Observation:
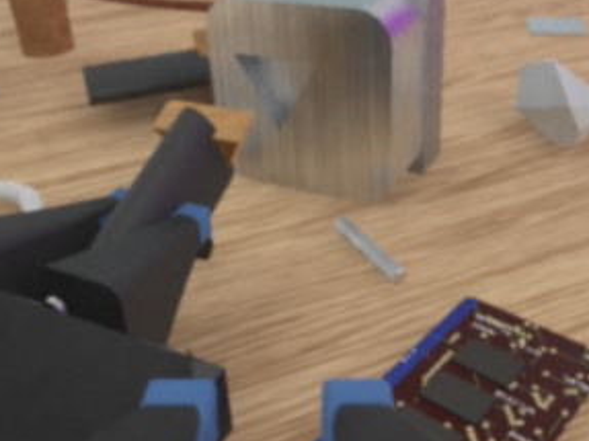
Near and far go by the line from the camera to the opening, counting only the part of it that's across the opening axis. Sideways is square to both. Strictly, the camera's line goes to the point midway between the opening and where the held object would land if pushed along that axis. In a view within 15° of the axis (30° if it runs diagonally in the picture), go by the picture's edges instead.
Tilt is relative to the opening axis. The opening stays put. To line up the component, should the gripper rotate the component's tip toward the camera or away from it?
Rotate the tip 12.7° away from the camera.

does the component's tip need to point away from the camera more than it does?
yes

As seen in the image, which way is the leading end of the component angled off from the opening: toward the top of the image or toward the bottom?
top
